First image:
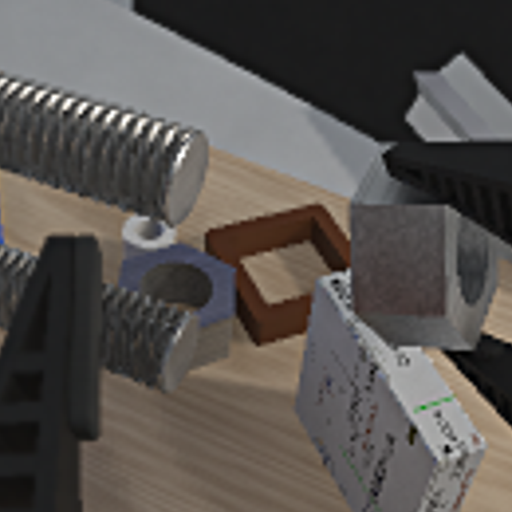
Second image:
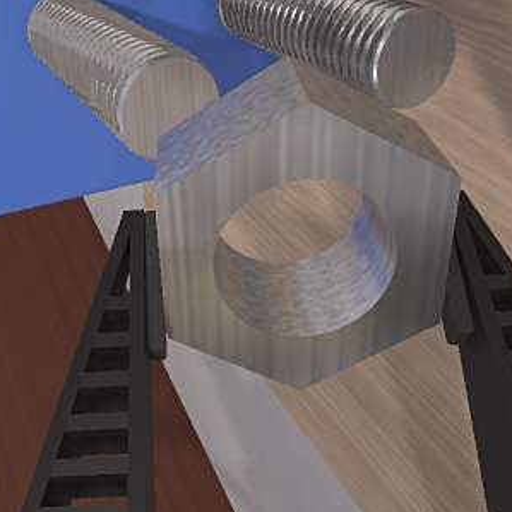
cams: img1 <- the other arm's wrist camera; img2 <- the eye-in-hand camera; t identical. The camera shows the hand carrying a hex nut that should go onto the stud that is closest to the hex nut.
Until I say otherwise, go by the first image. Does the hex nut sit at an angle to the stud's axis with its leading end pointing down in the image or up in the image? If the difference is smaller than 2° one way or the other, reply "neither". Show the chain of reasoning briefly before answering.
Leading end at (384, 245)
20 mm back along its center line: (471, 248)
If it were straight, that would be at (470, 275)
The difference has a component of 25.8 px up in the image
At about 4.67 px/mm, that's 25.8 / 4.67 = 5.5 mm
Its back end leans asin(5.5 / 20) = 16° that way, so its leading end points down in the image
Final answer: Down
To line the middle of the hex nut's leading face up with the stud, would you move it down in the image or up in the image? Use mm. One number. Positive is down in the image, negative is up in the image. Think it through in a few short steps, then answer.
Leading end at (384, 245), stud at (189, 180)
Gap along the axis ≈ 47.0 mm
Pushed straight on, it lands at (189, 180)
Its miss has a component of 0.7 px down in the image
Scale that way ≈ 4.37 px/mm
Offset = 0.7 / 4.37 = 0.2 mm
Final answer: -0.2
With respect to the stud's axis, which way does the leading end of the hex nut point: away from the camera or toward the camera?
Away
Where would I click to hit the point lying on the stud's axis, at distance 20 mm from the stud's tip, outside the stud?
(270, 206)
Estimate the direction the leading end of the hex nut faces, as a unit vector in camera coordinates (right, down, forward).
[-0.87, -0.05, 0.50]
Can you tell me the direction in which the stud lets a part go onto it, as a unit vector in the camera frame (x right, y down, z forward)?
[-0.91, -0.33, 0.24]
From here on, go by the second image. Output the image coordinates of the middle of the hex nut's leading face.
(285, 196)
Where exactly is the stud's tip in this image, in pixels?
(171, 110)
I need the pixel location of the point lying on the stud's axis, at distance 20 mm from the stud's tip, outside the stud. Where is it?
(212, 141)
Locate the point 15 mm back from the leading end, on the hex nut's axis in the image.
(298, 243)
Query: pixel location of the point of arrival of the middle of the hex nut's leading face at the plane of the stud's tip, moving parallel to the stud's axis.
(172, 110)
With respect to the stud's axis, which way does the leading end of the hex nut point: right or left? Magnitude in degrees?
22° right
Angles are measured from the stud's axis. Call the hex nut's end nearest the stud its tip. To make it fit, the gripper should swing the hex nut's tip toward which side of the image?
Left
